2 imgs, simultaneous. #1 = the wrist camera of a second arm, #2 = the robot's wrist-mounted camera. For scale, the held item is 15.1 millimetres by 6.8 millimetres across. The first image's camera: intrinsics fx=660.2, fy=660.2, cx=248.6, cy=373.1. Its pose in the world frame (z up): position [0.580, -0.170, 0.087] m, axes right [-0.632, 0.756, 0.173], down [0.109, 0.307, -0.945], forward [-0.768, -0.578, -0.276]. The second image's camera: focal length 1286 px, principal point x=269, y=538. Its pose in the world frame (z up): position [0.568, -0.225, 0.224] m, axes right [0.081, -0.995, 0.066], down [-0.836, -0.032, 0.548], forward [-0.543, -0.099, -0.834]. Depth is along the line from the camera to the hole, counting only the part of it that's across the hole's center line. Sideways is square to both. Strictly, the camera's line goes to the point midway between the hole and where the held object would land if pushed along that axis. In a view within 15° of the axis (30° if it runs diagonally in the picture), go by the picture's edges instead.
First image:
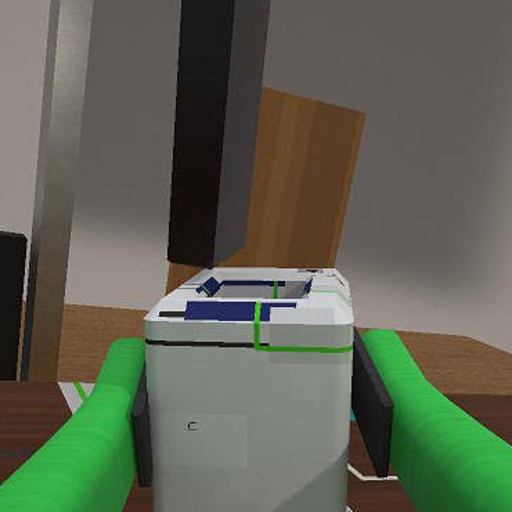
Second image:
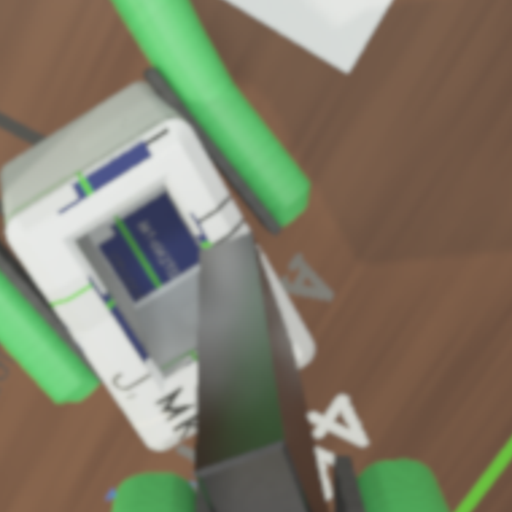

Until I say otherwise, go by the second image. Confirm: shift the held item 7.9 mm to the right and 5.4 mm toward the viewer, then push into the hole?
Not yet. That move goes the wrong way. Swing the held item's back end 7° to the right and 7° away from the viewer, pivoting on its tip. Turn it 10° anticlockwise, as seen from its back end. Shift the held item 7.9 mm to the left and 5.4 mm toward the viewer. Then slide it straight in.

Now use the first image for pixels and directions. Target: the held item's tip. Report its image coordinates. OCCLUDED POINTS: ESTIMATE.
x=208, y=255

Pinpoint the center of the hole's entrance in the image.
x=257, y=283

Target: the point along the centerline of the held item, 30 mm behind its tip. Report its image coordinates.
x=226, y=29

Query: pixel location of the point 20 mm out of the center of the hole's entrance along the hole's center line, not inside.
x=256, y=132

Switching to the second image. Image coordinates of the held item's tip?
x=247, y=297

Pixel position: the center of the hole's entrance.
x=166, y=287

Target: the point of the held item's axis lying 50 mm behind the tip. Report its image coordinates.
x=263, y=440

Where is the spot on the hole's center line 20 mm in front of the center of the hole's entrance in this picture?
x=191, y=338

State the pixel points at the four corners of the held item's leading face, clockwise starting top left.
x=199, y=249, x=251, y=230, x=293, y=344, x=242, y=362

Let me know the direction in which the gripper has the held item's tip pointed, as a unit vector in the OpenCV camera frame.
[-0.04, -0.42, 0.91]

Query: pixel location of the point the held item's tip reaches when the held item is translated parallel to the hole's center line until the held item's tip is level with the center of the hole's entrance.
x=242, y=290

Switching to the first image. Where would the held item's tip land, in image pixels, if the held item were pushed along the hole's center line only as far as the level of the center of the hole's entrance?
x=208, y=277
